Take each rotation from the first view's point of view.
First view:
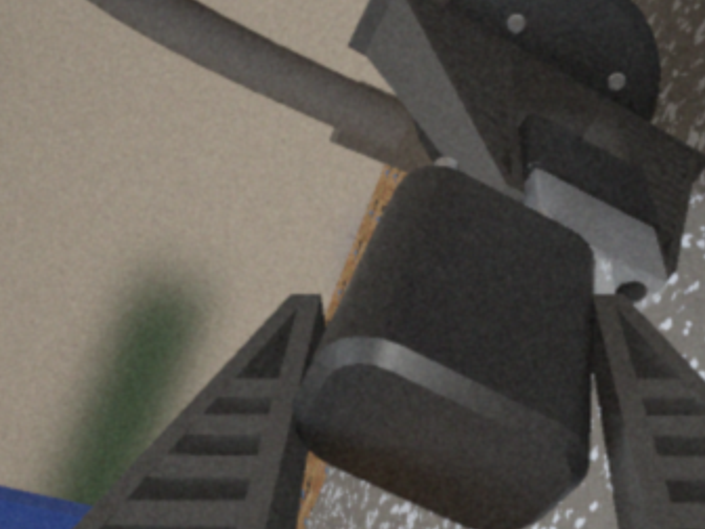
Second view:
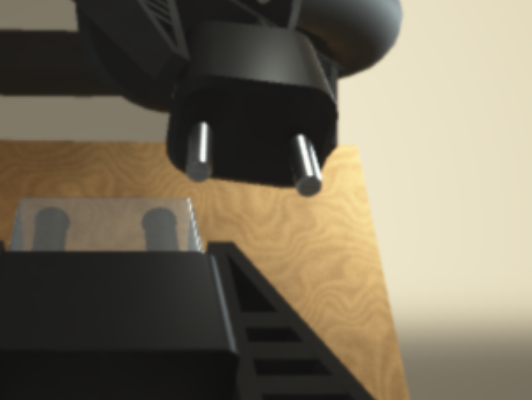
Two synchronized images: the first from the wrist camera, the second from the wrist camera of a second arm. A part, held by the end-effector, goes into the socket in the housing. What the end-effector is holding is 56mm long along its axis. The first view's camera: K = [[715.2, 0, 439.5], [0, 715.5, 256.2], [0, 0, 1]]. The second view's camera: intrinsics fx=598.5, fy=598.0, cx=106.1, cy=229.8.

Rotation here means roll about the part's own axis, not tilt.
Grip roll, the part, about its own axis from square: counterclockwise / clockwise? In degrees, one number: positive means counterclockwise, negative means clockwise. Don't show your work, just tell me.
-27

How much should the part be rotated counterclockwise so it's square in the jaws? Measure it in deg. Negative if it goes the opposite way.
27
